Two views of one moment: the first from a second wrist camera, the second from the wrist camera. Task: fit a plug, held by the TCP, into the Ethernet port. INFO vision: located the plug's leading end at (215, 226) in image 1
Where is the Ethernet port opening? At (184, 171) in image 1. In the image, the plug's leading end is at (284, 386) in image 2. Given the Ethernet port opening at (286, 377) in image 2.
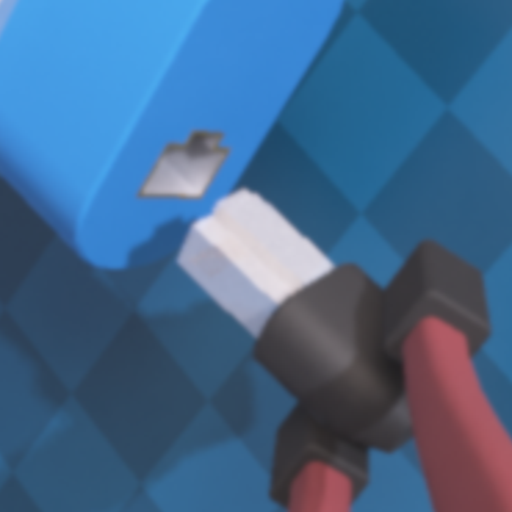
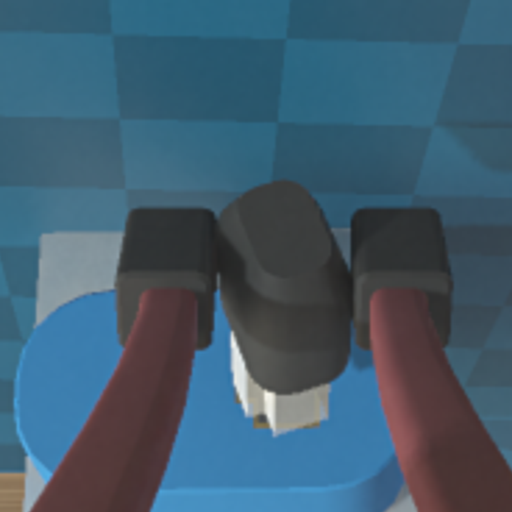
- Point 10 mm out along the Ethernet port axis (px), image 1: (235, 220)
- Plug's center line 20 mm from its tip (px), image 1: (331, 335)
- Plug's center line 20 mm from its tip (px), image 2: (284, 303)
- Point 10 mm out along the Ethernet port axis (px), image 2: (283, 349)
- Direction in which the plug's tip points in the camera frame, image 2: [0.00, 0.50, 0.86]
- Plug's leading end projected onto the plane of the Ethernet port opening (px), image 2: (287, 414)
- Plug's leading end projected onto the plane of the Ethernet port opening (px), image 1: (159, 171)
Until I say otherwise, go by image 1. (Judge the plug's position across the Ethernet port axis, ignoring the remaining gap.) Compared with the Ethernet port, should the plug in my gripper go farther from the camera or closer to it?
It should go farther from the camera.
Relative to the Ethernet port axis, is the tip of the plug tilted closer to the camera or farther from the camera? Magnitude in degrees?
8° closer
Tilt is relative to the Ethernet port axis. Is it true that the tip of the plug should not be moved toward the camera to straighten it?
Yes
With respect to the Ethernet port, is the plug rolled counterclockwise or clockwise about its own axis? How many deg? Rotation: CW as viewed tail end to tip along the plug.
20° counterclockwise
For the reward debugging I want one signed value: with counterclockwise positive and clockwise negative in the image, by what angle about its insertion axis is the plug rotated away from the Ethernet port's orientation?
20°
